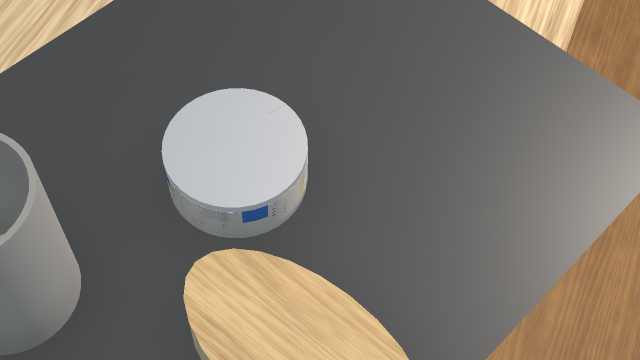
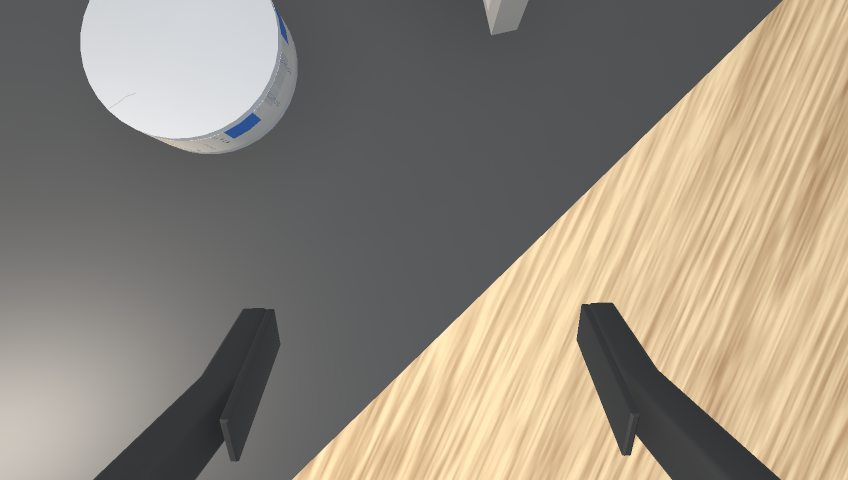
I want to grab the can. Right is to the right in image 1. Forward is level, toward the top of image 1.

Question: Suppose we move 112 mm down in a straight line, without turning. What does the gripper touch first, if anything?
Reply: Nothing
